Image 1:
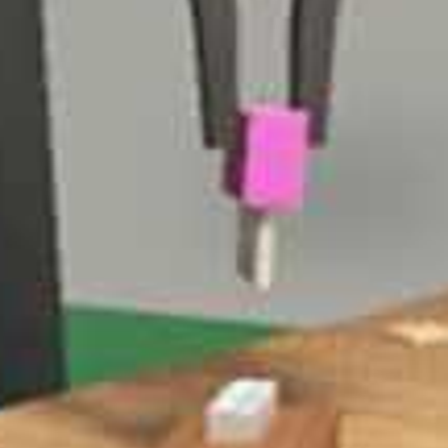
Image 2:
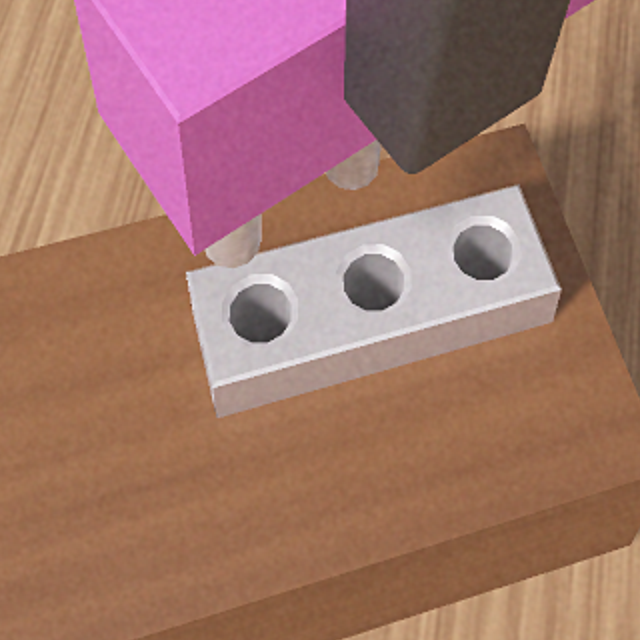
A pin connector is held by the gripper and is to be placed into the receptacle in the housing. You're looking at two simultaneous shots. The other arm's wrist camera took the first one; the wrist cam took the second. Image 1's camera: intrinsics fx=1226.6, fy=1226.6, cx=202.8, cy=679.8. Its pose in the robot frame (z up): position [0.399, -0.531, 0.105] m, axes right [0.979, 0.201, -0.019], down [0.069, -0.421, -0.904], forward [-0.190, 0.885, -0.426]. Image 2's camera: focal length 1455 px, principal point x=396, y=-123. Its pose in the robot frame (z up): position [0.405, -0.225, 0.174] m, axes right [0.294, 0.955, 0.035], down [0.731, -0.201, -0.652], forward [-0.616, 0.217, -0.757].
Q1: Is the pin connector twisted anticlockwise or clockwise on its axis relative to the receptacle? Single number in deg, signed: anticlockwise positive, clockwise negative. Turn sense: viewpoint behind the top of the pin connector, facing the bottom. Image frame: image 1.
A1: 19
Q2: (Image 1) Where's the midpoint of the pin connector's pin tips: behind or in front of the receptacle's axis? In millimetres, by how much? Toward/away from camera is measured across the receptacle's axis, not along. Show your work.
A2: Image 1: bottom at x=252, y=278, receptacle at x=243, y=394
Image 2: bottom at x=351, y=163, receptacle at x=373, y=279
Let g be the gap along the axis, d the offset away from image 1's camera, and s the offset to the right in image 1
s ≈ 2.4 mm
In image 1 it looks 28.9 mm out along the axis: 0.98 g + 0.21 d = 28.9
In image 2 it looks -2.4 mm across the axis (right is positive): 0.87 d + 0.49 s = -2.4
Solving: g = 30.4 mm, d = -4.1 mm
So: 4.1 mm in front
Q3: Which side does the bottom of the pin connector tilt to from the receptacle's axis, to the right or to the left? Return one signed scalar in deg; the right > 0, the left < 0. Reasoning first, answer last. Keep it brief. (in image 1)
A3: Bottom at x=252, y=278
30 mm back along its center line: x=261, y=151
If it were straight, that would be at x=251, y=151
The difference has a component of 9.6 px to the right
At about 4.08 px/mm, that's 9.6 / 4.08 = 2.4 mm
Its top leans asin(2.4 / 30) = 5° that way, so its bottom points to the left
So: -5
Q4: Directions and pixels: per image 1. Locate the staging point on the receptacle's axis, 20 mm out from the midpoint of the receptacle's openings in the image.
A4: x=243, y=318
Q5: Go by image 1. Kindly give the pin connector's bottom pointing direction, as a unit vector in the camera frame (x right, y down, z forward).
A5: [-0.06, 0.90, 0.43]
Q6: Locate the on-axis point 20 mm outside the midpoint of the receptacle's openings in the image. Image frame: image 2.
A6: x=378, y=183
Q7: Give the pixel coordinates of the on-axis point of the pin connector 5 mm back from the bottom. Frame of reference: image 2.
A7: x=353, y=137
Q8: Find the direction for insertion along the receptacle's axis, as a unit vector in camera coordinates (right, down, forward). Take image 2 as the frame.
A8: [-0.03, 0.65, 0.76]
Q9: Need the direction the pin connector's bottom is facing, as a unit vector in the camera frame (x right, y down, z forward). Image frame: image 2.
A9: [-0.06, 0.59, 0.80]
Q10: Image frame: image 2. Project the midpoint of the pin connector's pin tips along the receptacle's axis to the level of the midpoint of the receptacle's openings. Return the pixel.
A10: x=347, y=315
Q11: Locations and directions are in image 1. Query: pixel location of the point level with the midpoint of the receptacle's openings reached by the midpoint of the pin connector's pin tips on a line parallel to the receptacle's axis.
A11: x=252, y=397
